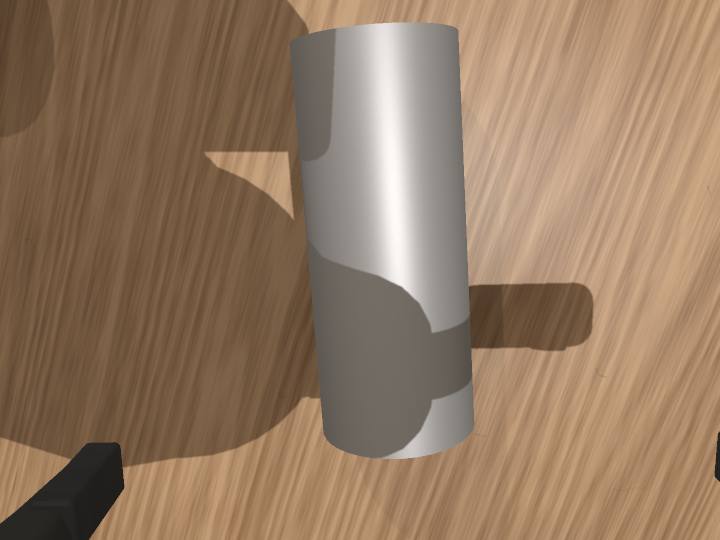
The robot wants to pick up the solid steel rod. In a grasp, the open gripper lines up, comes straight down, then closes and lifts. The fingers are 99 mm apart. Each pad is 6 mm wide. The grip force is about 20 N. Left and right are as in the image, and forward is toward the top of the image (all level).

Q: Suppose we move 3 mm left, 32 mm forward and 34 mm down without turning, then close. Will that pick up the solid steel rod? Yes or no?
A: No
